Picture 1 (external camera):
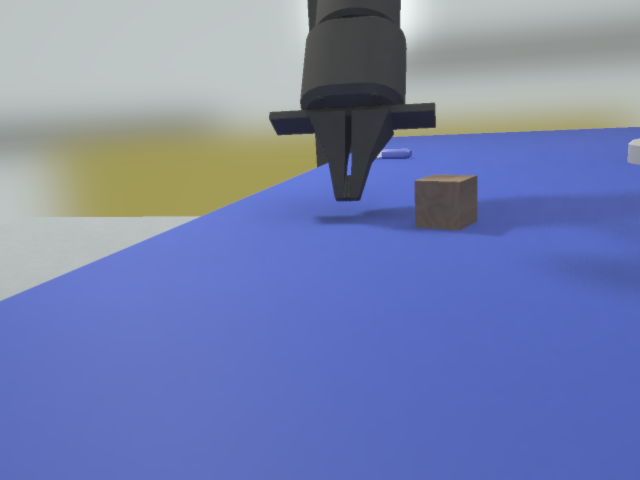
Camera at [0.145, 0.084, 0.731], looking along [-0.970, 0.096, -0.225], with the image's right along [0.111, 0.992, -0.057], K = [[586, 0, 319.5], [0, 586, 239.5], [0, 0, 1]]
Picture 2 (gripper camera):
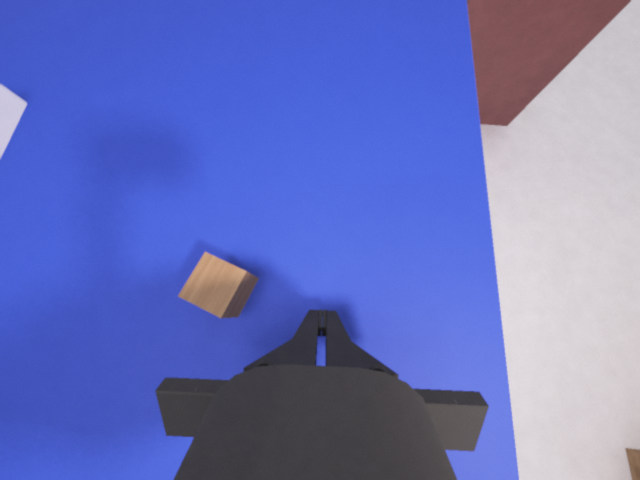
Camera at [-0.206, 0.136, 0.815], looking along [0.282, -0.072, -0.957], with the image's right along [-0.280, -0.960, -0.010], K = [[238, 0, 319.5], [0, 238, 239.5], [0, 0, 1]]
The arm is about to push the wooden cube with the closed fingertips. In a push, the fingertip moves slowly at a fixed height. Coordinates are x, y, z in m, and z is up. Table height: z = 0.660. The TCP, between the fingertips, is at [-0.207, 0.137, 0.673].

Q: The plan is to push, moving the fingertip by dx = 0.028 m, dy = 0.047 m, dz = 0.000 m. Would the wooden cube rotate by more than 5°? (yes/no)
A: no

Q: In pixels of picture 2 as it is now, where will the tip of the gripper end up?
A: [233, 289]

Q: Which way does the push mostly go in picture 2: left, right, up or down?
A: left

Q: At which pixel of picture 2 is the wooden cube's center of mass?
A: [222, 286]
